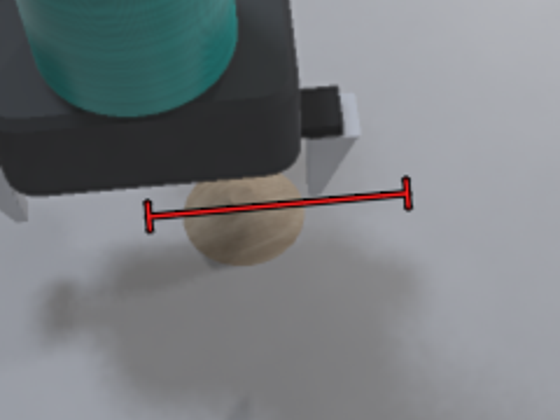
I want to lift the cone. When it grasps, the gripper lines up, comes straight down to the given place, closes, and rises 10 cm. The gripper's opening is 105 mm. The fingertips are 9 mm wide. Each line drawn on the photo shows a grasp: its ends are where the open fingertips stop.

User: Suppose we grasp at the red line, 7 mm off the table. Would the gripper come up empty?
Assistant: Yes.
